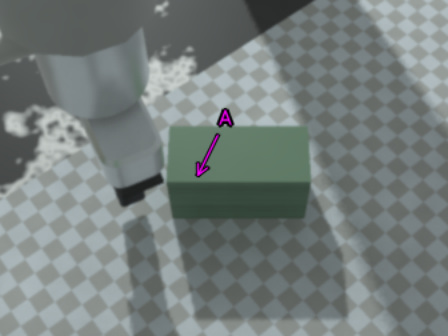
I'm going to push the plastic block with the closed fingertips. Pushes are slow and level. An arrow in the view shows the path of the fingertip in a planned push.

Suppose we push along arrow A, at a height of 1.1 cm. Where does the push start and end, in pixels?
From (217, 135) to (198, 175)

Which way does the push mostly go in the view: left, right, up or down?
down

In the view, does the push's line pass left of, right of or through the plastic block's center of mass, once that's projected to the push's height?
Left of it

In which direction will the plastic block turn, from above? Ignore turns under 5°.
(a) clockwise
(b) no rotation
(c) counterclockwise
c
